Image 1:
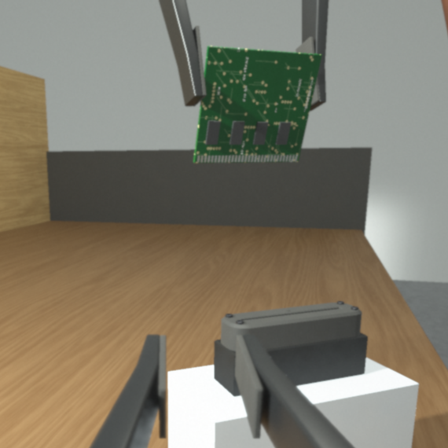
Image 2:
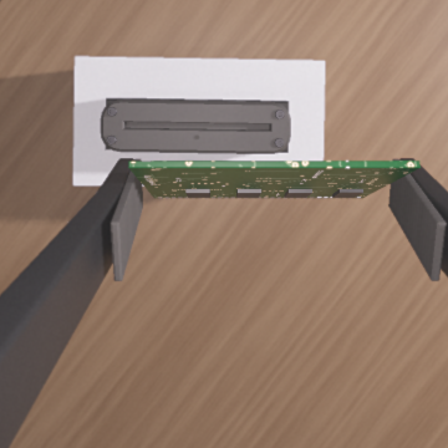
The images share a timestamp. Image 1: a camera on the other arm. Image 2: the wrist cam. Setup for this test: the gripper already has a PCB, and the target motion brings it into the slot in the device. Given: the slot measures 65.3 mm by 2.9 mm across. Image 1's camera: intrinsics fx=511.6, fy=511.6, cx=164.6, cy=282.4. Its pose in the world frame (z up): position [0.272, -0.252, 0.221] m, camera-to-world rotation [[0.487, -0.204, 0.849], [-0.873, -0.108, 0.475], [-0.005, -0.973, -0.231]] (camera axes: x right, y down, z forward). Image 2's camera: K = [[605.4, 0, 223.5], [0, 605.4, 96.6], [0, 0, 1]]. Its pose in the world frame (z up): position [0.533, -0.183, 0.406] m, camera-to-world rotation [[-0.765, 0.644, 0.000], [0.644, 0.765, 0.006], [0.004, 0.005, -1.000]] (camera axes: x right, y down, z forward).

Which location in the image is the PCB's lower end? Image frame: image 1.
[247, 162]
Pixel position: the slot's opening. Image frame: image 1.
[292, 313]
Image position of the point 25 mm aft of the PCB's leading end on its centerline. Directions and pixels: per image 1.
[255, 114]
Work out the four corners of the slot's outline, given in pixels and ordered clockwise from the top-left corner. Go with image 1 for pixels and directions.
[239, 318], [338, 306], [341, 308], [242, 320]
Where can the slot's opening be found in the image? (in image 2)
[197, 126]
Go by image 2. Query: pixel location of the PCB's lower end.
[258, 195]
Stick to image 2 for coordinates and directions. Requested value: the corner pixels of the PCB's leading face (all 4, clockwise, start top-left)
[158, 193], [358, 193], [359, 198], [158, 198]
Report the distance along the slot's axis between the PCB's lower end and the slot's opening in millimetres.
83.4 mm
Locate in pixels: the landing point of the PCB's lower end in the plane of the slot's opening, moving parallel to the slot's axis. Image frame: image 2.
[247, 164]
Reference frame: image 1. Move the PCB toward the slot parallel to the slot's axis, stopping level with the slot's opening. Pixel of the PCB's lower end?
[243, 309]
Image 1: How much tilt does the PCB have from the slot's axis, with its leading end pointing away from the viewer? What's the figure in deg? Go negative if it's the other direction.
14
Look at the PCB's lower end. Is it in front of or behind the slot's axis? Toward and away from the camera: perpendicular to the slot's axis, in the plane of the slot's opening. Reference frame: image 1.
Behind
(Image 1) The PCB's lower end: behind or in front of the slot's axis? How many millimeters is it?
Behind, 2.4 mm
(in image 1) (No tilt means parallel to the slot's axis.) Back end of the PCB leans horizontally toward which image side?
Right
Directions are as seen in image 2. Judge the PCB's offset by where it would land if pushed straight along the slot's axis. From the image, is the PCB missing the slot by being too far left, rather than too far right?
No
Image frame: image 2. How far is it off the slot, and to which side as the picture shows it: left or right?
22.2 mm to the right
